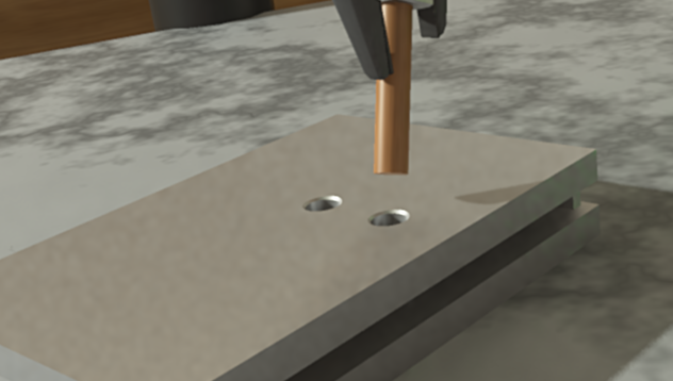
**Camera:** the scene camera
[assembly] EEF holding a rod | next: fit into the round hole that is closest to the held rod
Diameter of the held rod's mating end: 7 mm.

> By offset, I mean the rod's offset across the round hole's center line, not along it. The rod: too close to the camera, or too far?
Too far
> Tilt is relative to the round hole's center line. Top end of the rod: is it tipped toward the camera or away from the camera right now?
away
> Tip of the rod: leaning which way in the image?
Left
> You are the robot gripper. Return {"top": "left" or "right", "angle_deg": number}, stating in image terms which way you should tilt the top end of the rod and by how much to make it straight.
{"top": "left", "angle_deg": 9}
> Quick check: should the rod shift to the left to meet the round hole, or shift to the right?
It should shift to the left.
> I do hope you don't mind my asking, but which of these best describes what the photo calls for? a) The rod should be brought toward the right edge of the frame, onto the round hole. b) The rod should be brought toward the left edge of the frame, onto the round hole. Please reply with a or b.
b
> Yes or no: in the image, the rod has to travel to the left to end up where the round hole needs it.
Yes
